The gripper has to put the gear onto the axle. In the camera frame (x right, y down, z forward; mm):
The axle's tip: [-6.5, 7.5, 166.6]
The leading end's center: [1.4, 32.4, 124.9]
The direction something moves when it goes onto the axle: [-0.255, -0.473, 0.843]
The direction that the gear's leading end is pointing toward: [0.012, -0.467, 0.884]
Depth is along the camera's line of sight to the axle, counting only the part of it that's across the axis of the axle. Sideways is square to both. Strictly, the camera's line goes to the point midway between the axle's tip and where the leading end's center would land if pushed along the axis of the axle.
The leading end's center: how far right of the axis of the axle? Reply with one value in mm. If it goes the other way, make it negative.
-4.9

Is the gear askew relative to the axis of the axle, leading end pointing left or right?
right

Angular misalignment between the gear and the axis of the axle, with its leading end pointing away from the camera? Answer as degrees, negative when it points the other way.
+6
